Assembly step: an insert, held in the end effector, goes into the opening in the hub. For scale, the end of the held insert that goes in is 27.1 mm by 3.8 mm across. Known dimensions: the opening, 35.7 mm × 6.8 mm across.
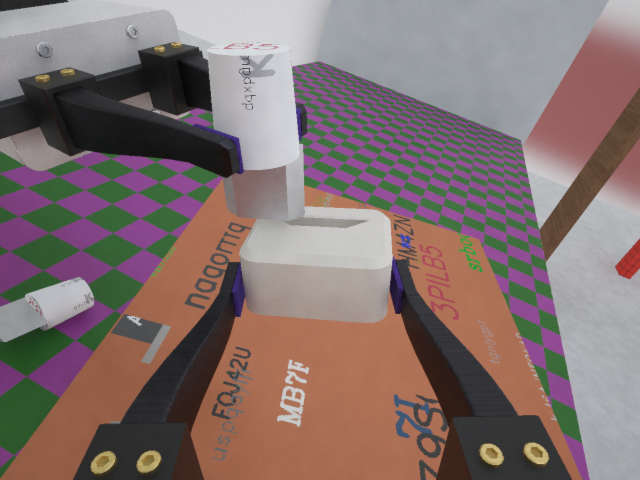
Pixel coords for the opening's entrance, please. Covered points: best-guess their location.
(319, 221)
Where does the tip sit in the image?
(264, 216)
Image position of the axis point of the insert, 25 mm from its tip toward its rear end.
(257, 145)
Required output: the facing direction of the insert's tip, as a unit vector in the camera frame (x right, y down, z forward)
[0.00, 0.83, 0.56]
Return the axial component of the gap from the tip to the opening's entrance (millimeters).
3.1
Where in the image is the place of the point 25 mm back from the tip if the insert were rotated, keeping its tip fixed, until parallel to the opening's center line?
(257, 143)
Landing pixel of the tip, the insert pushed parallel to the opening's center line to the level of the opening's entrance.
(264, 224)
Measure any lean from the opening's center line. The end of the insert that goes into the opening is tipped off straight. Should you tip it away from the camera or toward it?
toward
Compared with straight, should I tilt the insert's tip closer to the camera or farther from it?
Closer to the camera.
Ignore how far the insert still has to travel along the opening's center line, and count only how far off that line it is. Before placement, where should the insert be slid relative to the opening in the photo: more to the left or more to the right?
It should be slid more to the right.
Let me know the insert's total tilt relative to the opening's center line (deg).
3
